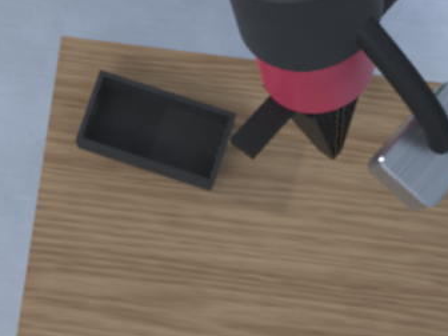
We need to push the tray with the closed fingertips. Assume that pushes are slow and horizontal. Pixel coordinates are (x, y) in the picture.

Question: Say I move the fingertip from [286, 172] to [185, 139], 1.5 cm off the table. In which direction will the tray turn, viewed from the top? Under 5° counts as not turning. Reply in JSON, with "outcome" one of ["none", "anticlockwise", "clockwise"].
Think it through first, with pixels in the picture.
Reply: In the picture, it goes mostly left.
The center of mass is at [155, 132].
The push's line passes through the center of mass.
Pushing left, through the center of mass, slides it with almost no turn.
Answer: {"outcome": "none"}
